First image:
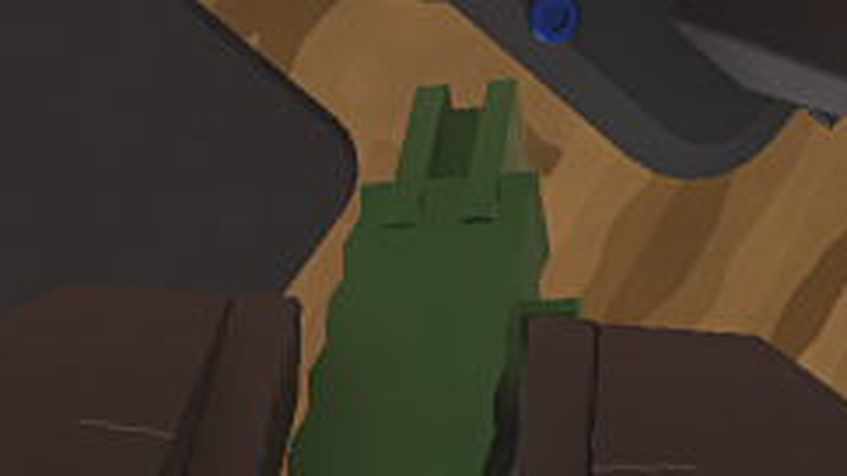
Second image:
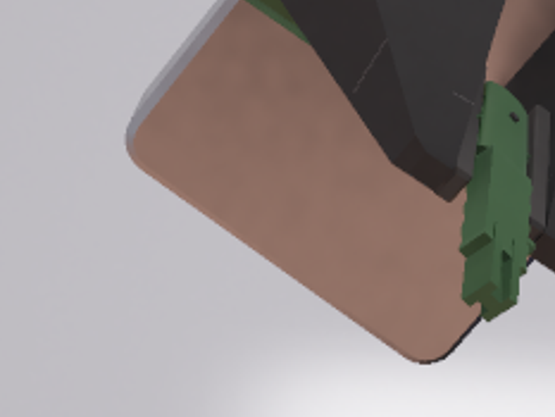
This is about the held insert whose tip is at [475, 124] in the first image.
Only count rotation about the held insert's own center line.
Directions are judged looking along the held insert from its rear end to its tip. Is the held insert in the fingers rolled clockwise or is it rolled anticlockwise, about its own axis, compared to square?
anticlockwise
